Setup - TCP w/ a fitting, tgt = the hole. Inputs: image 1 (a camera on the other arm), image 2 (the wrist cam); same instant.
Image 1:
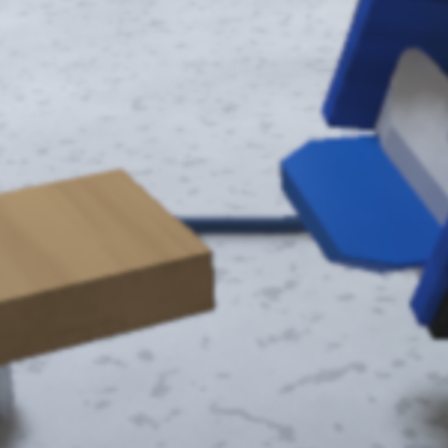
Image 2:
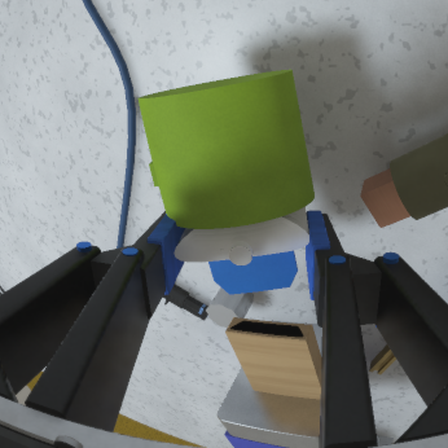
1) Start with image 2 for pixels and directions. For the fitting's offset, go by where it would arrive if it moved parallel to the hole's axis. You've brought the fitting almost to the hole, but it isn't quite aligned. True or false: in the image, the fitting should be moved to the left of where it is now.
True
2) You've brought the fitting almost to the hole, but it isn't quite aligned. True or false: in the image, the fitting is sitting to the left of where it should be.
False
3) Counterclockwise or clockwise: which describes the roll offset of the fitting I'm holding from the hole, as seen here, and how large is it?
Counterclockwise, 20°.
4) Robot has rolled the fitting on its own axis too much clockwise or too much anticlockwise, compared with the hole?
anticlockwise
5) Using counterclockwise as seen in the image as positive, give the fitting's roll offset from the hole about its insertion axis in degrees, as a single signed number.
20
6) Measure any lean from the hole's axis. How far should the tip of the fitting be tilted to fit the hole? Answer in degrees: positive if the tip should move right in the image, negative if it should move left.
+3°
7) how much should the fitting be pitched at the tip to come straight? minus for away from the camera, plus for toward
-6°
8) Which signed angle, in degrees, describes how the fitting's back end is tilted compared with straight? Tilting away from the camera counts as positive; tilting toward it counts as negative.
+6°
